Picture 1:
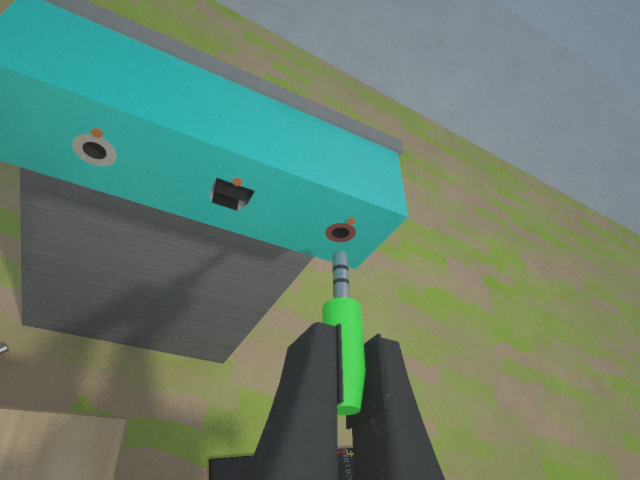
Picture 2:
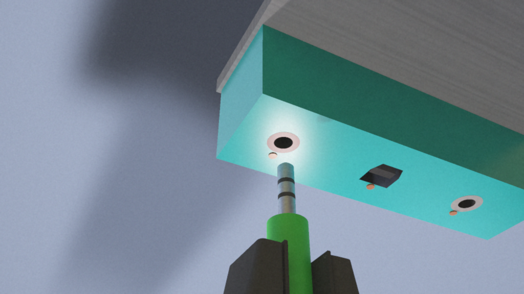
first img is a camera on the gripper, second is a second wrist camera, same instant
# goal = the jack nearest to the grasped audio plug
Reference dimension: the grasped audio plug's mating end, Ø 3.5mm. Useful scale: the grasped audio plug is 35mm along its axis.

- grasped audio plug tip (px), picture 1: [339, 253]
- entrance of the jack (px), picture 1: [340, 232]
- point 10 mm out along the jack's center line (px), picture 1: [341, 267]
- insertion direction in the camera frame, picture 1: [0.00, -0.78, 0.62]
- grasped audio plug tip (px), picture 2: [285, 165]
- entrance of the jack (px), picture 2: [283, 142]
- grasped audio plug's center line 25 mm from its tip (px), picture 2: [289, 277]
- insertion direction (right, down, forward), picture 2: [0.00, -0.78, 0.62]
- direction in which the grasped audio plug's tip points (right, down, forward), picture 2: [0.00, -0.78, 0.63]
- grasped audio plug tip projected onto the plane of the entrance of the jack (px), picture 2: [284, 142]
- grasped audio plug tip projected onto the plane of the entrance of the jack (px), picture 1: [339, 232]
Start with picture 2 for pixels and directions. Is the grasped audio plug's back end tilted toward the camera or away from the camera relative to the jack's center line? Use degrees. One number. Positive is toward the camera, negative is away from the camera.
0.1
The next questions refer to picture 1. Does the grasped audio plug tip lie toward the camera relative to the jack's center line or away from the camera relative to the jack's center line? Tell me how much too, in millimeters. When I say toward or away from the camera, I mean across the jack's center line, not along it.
toward, 0.1 mm
